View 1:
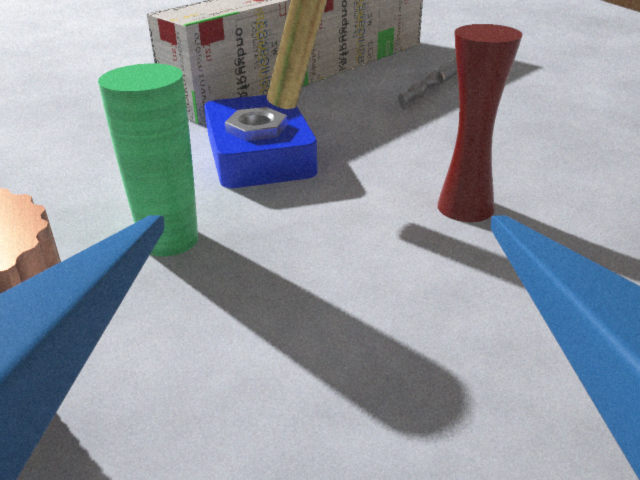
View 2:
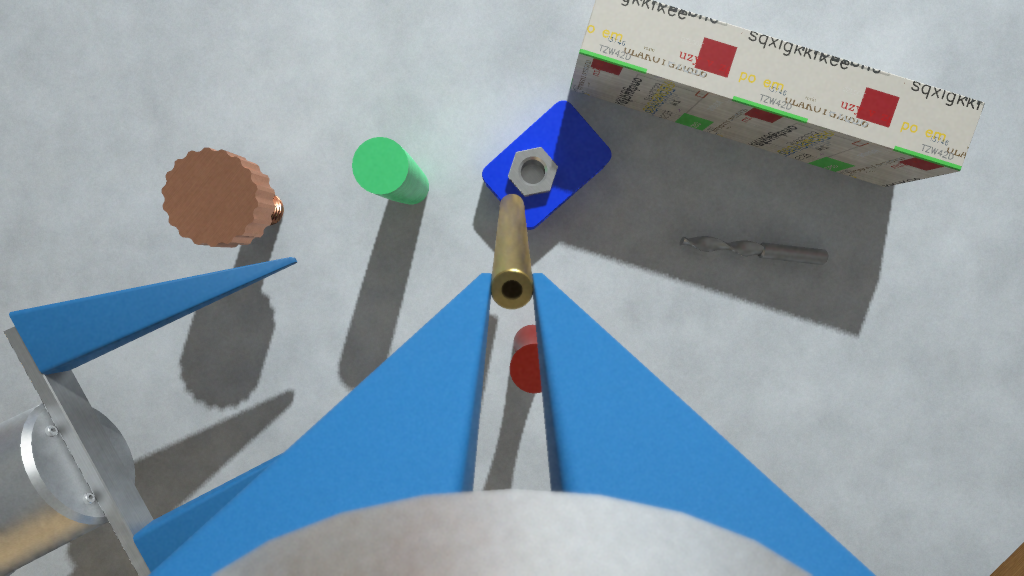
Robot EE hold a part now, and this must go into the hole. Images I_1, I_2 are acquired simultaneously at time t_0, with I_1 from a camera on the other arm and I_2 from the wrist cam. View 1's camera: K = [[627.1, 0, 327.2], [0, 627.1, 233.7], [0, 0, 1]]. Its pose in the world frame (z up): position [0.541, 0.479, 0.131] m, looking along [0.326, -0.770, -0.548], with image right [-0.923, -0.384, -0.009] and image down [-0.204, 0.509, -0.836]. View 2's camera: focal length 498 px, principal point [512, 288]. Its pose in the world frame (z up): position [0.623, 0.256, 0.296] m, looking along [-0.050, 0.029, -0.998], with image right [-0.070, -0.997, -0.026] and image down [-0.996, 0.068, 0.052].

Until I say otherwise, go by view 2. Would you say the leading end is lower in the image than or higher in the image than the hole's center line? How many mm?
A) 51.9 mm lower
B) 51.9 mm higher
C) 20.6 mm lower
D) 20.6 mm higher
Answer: C

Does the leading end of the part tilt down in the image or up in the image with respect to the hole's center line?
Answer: up

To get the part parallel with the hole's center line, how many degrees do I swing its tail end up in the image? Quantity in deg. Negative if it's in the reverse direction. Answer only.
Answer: +18.0

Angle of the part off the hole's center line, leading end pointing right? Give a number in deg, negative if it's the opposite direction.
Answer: -1.4

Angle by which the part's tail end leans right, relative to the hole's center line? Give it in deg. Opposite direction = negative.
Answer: +1.4
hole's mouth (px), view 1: [256, 118]
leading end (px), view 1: [282, 100]
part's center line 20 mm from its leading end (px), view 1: [294, 55]
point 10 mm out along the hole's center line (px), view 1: [254, 96]
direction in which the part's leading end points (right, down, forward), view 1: [-0.28, 0.73, 0.62]
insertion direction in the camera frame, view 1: [0.01, 0.84, 0.55]
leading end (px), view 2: [511, 206]
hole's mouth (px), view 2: [532, 171]
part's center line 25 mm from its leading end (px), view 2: [511, 217]
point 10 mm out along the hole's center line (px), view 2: [533, 167]
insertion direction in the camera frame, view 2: [0.03, -0.05, 1.00]
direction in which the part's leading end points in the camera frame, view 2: [0.00, -0.36, 0.93]
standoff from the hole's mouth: 15.6 mm
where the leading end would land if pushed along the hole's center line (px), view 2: [512, 209]
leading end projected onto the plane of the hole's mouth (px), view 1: [283, 135]
